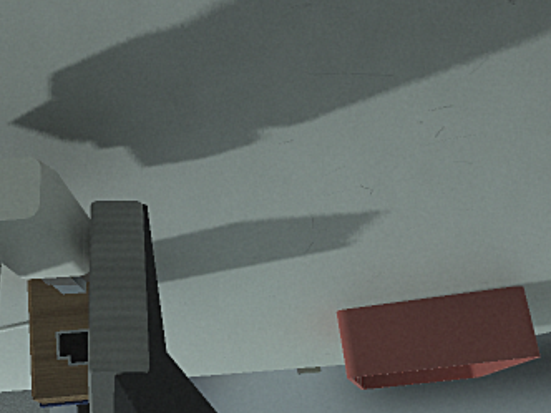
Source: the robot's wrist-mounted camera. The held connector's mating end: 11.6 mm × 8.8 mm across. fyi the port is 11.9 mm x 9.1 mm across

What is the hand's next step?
Swing the held connector's tail end 12° right and 3° down in the image, pivoting on its tip. Roll it 4° counterclockwise, as seen from its tail end. Move the held connector 2.4 mm left and 7.5 mm down in the image. Then push it straight in.
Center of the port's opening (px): (78, 343)
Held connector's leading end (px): (75, 268)
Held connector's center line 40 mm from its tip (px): (11, 202)
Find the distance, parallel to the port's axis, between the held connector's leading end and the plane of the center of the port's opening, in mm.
Can't tell exactly when looking along the axis: probably 52 to 75 mm. A side view would help.
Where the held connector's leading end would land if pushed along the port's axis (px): (87, 319)
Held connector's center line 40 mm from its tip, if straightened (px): (61, 212)
